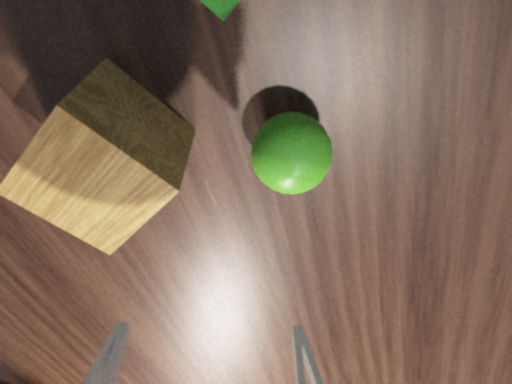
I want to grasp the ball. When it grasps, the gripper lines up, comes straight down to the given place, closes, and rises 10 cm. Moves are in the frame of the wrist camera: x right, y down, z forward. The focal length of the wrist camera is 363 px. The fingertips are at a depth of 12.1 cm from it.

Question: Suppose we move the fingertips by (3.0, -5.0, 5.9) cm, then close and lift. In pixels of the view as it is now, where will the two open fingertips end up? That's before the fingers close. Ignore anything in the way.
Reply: (231, 181) and (340, 184)

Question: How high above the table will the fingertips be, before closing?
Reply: 3.1 cm

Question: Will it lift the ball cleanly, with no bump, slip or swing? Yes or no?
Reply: No

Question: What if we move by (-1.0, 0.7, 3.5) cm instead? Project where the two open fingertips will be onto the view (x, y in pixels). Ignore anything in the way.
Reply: (133, 313) and (260, 315)

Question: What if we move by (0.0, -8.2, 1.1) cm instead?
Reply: (139, 87) and (289, 92)
